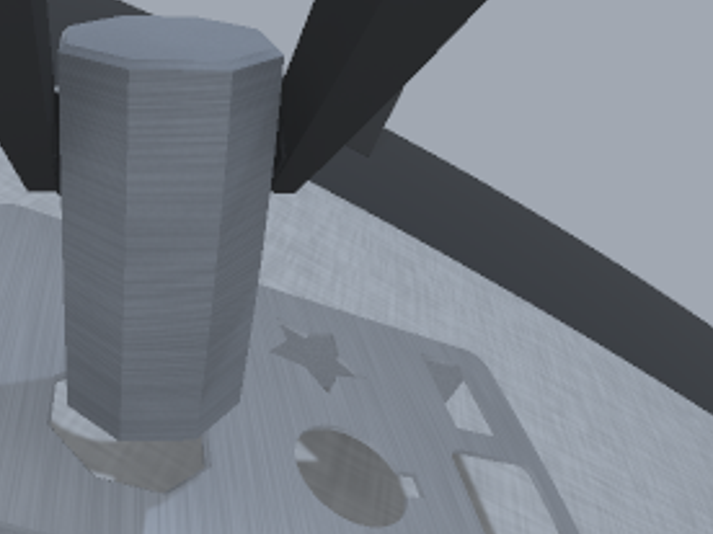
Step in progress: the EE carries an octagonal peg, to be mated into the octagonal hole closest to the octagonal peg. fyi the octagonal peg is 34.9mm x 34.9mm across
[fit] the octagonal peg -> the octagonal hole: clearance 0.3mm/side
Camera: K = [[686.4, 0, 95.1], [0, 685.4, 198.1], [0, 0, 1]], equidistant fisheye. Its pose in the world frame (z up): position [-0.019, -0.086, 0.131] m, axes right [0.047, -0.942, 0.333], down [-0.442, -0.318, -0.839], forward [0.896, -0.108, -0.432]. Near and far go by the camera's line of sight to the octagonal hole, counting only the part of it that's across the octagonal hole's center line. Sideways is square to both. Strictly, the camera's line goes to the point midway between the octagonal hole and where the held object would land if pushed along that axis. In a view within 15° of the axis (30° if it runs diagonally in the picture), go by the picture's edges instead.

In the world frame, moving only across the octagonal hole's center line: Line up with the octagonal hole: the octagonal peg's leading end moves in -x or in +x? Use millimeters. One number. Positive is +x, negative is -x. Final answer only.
0.0
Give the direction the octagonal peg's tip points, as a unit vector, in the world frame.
[0.00, -0.33, -0.94]
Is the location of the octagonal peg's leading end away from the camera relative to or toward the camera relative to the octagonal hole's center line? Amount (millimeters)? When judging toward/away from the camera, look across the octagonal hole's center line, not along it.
0.0 mm
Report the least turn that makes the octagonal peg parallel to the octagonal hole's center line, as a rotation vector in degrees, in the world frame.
[19, 0, 0]
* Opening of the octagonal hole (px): (131, 421)
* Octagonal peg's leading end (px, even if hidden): (151, 385)
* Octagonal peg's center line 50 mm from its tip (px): (163, 166)
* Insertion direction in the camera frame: [-0.33, 0.84, 0.43]
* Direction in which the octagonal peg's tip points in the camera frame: [0.00, 0.90, 0.44]
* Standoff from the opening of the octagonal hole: 11.5 mm
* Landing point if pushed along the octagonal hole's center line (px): (131, 421)
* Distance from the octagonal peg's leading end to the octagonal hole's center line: 0.0 mm
